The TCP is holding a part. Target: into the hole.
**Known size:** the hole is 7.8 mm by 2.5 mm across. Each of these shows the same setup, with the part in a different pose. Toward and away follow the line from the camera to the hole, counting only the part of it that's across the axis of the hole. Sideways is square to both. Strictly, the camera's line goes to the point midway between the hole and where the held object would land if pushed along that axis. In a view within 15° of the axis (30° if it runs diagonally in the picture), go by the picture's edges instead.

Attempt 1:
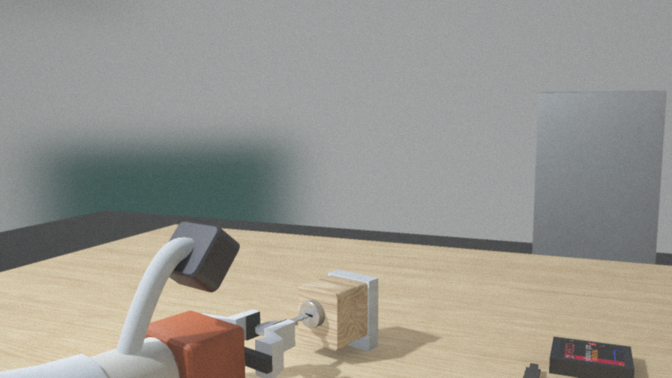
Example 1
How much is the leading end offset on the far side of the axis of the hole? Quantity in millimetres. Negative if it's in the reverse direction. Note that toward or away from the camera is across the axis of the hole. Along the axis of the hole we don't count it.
0

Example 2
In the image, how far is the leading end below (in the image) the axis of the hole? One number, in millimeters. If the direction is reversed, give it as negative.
0
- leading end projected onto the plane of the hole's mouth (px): (308, 315)

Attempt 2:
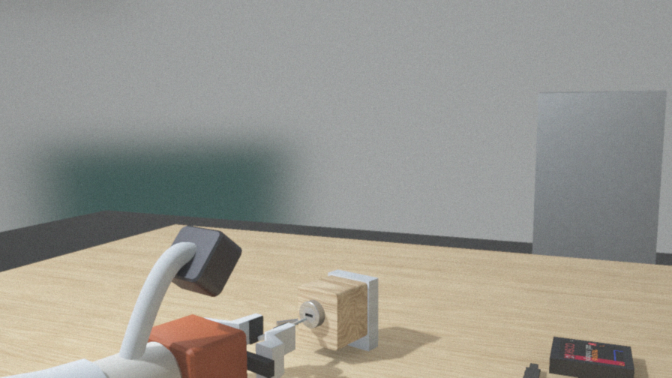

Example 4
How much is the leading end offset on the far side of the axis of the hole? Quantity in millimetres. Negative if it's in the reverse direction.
4

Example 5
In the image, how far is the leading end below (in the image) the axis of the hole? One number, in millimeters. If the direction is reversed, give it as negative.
2
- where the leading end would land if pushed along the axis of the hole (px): (306, 318)

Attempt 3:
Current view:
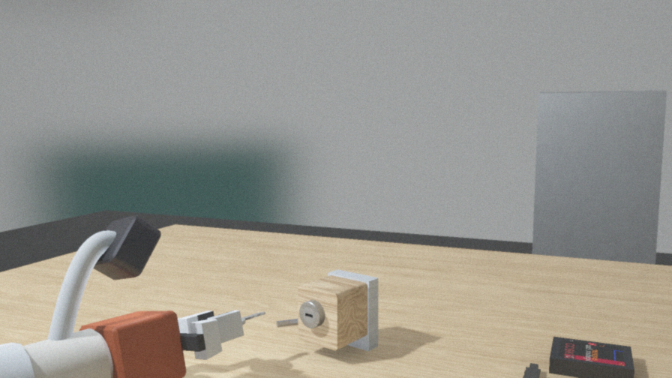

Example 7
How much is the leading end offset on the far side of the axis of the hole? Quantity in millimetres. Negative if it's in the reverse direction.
29

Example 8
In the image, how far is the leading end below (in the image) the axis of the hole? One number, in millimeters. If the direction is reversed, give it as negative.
-14
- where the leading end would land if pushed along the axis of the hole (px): (279, 307)

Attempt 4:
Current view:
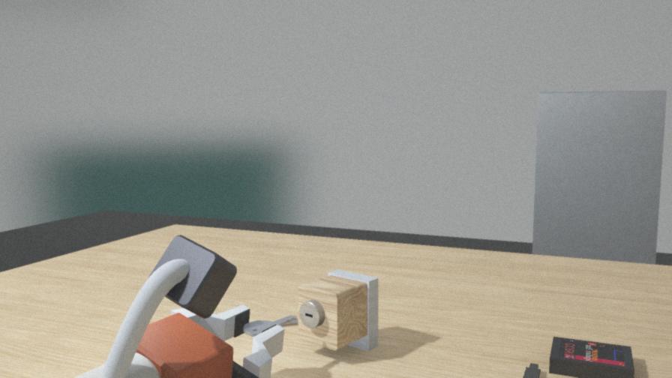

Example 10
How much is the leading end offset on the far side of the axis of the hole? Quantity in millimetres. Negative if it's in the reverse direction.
2

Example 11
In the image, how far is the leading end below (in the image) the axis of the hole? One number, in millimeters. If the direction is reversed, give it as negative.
-3
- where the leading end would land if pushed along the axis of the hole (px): (306, 312)

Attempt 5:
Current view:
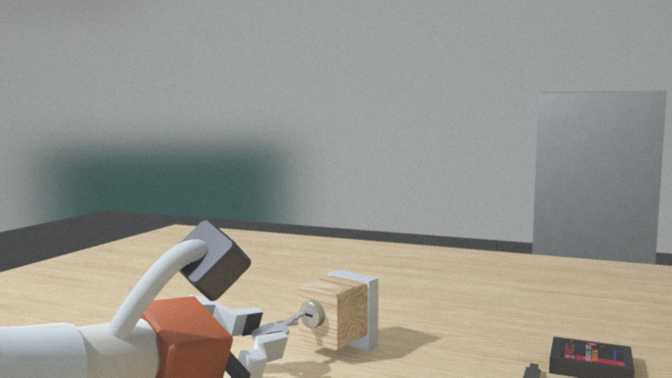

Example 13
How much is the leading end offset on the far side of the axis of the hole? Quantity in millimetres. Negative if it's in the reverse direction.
4

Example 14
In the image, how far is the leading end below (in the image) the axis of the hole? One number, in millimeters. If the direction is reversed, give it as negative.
-3
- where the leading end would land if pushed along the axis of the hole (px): (303, 312)

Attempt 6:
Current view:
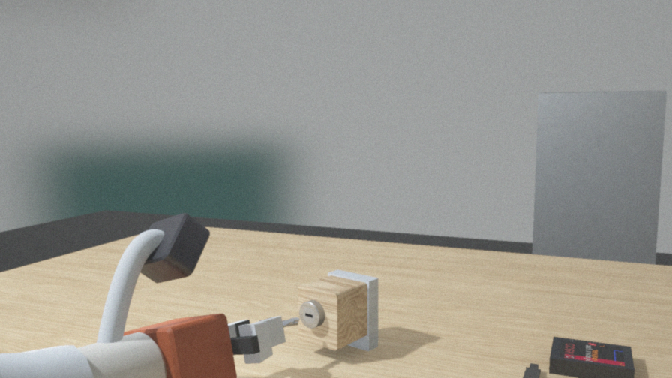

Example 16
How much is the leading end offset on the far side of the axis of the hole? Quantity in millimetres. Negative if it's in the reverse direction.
2

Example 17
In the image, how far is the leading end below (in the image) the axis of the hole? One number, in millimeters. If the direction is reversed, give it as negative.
-1
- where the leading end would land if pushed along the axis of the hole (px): (307, 315)

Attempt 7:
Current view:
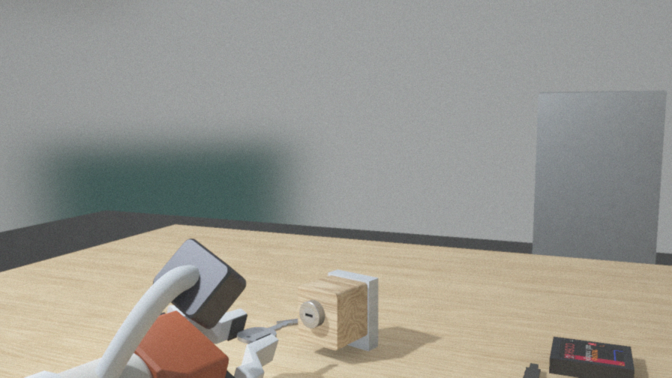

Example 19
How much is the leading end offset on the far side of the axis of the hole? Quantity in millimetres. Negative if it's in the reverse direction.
0

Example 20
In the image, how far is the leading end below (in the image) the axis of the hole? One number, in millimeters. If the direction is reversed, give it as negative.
0
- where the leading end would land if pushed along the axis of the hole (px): (308, 315)

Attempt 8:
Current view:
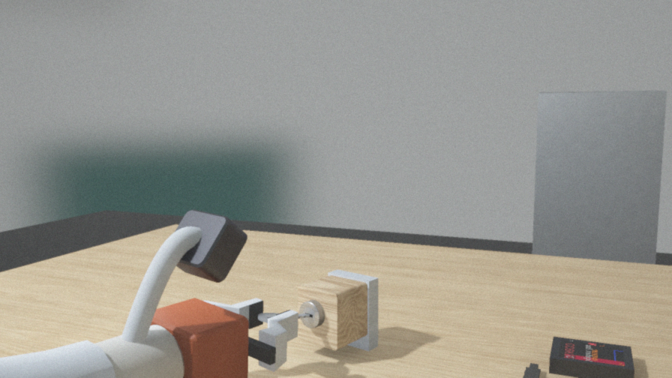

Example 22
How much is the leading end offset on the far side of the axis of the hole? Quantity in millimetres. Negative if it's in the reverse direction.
0

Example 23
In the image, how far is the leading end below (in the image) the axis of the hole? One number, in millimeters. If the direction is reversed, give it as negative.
0
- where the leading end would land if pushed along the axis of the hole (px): (308, 315)
